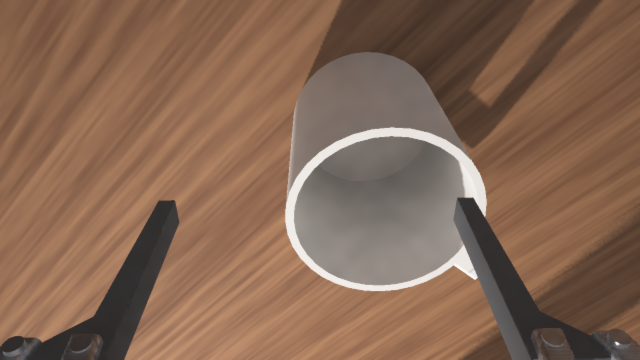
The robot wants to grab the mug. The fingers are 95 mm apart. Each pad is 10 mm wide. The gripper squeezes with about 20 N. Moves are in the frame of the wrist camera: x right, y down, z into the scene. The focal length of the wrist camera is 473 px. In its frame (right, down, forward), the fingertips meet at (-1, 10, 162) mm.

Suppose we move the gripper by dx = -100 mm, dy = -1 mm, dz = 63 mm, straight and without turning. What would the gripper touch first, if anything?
The mug

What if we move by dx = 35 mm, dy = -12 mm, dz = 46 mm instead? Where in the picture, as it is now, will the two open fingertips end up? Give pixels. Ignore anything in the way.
(288, 176) and (505, 174)

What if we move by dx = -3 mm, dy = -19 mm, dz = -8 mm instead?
(160, 155) and (452, 152)

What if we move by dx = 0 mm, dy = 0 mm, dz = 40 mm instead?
(205, 205) and (428, 203)

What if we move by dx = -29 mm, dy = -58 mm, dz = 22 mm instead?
(118, 58) and (363, 56)
